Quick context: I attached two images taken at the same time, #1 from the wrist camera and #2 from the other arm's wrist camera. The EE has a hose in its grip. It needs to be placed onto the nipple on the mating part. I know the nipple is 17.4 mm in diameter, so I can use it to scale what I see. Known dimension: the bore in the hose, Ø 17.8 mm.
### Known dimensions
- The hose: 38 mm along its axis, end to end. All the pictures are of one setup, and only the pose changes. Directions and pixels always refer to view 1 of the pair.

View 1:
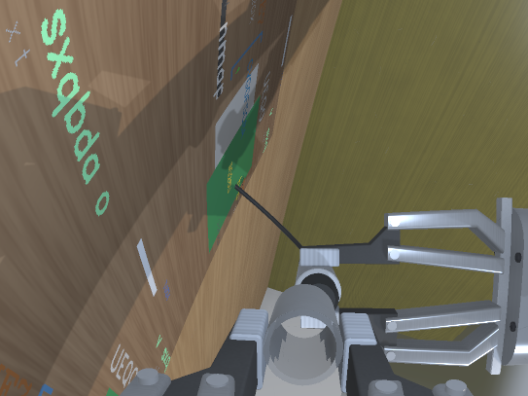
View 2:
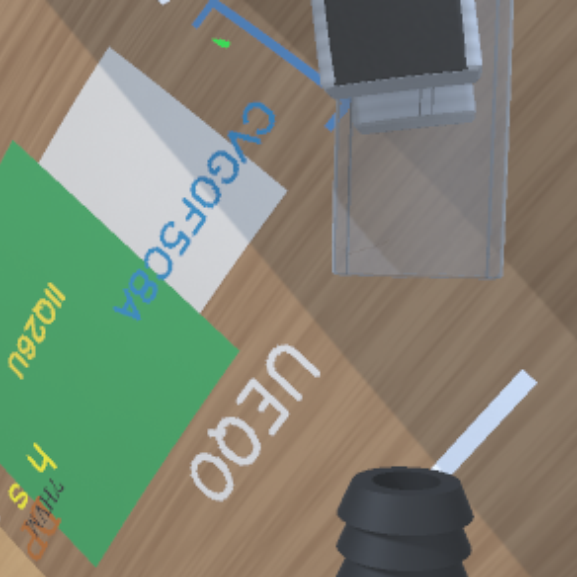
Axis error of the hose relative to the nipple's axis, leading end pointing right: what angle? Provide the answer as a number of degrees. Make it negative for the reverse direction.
+0.1
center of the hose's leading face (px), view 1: (304, 313)
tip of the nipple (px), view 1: (318, 300)
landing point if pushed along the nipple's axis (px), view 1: (304, 299)
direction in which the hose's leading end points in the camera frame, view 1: [-0.04, -0.16, 0.99]
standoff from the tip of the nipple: 25 mm

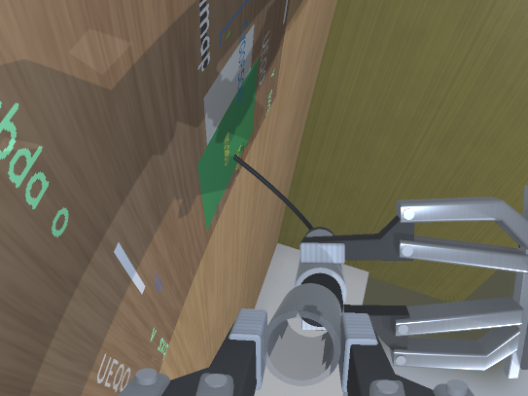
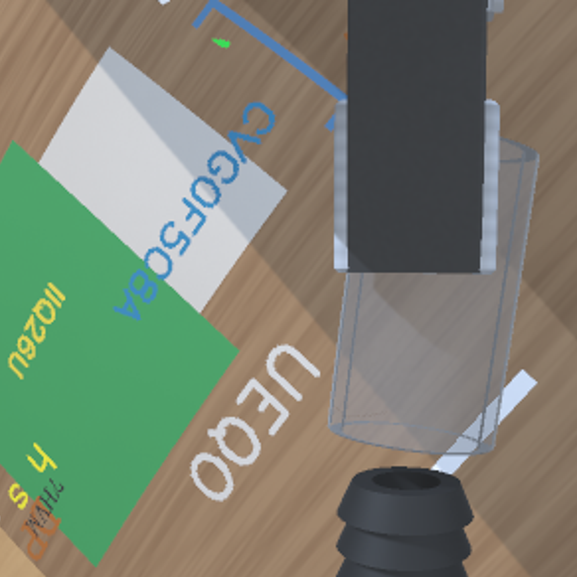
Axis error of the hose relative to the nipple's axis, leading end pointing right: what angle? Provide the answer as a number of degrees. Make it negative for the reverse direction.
+3.2
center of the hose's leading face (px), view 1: (310, 312)
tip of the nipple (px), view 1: (320, 309)
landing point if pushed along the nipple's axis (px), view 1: (311, 308)
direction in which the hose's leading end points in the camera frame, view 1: [0.04, -0.18, 0.98]
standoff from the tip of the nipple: 5 mm

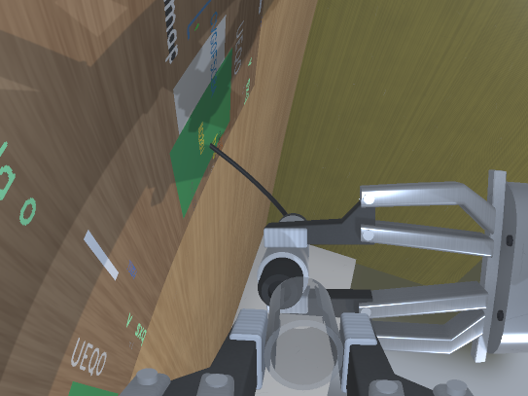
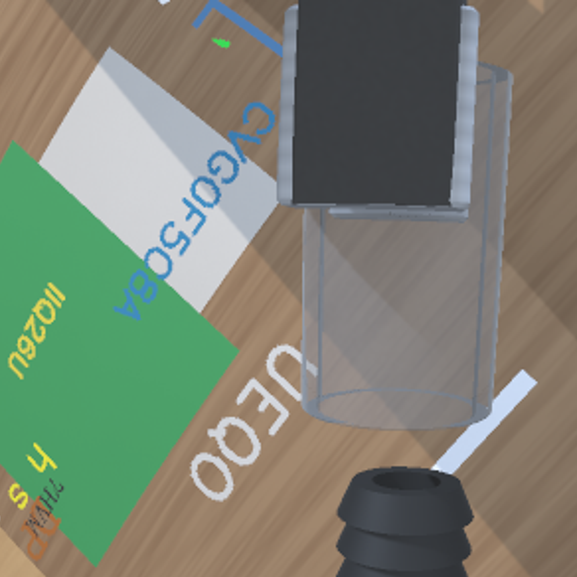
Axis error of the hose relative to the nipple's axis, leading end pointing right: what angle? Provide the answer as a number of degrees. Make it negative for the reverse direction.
-2.8
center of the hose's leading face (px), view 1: (300, 305)
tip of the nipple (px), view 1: (279, 291)
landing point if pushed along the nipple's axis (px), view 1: (301, 295)
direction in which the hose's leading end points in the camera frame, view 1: [-0.08, -0.30, 0.95]
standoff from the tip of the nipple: 11 mm
